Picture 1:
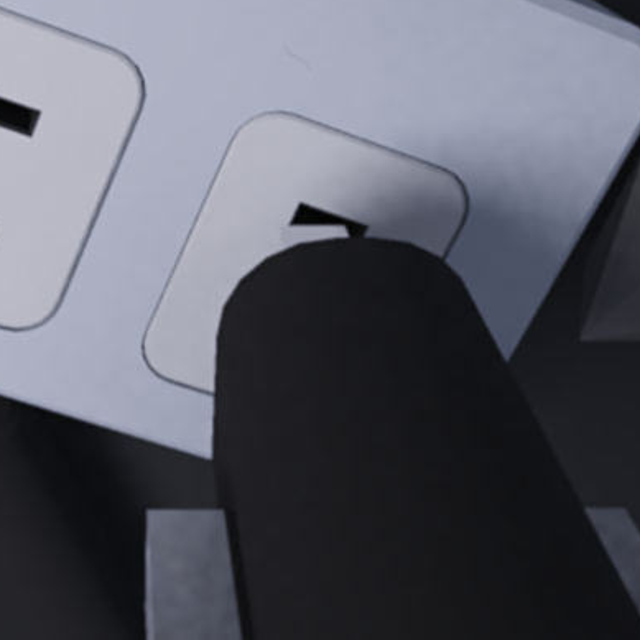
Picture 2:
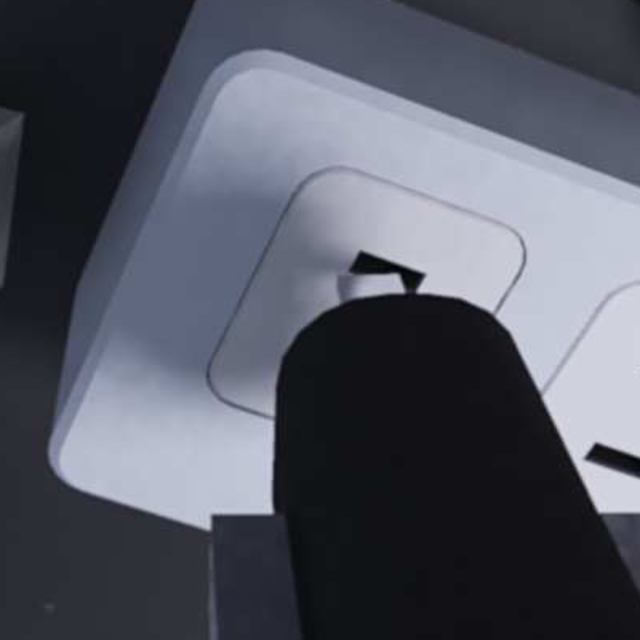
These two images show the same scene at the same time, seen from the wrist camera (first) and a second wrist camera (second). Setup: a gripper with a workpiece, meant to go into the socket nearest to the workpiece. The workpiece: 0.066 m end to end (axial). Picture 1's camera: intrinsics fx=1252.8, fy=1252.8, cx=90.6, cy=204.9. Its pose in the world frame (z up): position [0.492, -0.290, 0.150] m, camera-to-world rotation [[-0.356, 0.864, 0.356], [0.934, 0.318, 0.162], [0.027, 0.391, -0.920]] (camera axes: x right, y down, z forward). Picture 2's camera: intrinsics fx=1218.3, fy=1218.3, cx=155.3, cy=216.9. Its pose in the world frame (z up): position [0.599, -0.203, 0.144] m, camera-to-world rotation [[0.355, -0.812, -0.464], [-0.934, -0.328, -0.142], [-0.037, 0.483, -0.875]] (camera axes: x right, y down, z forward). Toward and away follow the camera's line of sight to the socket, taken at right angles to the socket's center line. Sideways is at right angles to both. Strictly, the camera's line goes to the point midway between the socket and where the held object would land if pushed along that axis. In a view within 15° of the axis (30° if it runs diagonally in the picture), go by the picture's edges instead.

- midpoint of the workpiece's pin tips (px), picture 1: (306, 287)
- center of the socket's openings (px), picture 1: (302, 279)
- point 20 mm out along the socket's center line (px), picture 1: (343, 380)
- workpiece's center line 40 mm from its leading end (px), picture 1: (389, 561)
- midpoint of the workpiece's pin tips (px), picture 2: (362, 332)
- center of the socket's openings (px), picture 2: (361, 319)
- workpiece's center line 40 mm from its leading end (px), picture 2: (440, 607)
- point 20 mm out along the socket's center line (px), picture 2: (384, 440)
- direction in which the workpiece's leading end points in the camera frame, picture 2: [0.01, -0.44, 0.90]
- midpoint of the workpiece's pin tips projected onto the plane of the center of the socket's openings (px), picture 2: (360, 321)
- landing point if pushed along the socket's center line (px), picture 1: (302, 277)
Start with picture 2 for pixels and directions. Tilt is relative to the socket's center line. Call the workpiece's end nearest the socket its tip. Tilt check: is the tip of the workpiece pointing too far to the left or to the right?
left
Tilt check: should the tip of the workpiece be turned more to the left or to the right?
right
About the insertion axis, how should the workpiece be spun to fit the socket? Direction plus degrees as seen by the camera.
CW 21°
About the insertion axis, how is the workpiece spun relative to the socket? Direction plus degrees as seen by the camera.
CCW 21°
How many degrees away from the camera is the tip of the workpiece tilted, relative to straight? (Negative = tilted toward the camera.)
2°
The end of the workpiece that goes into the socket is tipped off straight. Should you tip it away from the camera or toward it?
toward
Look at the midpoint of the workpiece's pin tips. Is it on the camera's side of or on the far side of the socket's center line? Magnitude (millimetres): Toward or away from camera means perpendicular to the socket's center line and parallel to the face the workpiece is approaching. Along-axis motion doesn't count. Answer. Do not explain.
far side, 0.1 mm
